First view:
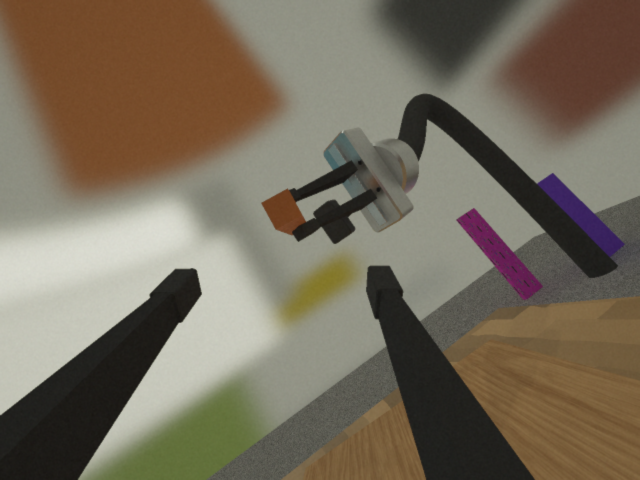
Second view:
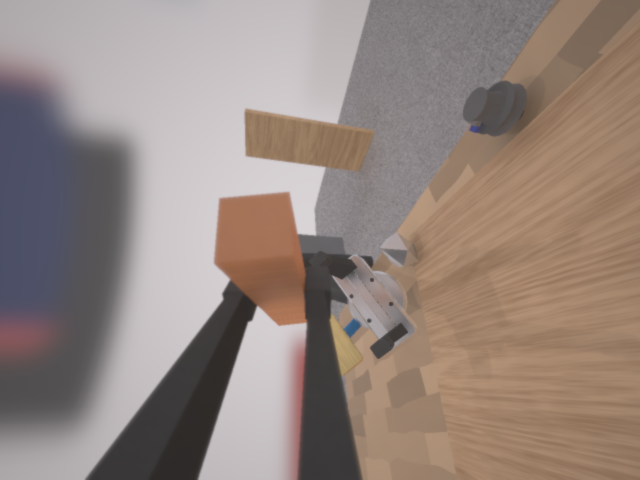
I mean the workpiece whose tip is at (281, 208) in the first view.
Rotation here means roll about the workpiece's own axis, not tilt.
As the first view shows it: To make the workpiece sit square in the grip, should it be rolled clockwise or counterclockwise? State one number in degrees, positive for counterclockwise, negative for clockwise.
5

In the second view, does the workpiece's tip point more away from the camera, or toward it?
Away
